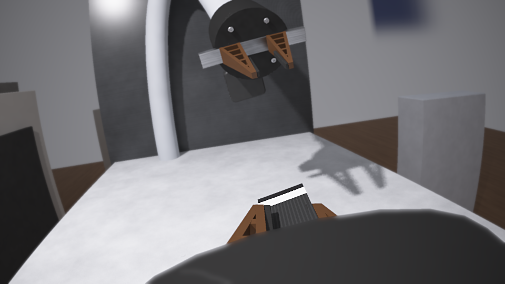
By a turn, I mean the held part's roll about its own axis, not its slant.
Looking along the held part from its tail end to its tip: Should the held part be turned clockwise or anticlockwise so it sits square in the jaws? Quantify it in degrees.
21° clockwise
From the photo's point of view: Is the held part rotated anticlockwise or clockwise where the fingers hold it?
anticlockwise
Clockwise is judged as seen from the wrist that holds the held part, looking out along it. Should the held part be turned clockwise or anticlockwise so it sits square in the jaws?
clockwise
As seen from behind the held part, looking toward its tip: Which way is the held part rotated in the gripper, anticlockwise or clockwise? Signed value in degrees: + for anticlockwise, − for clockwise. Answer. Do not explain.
21
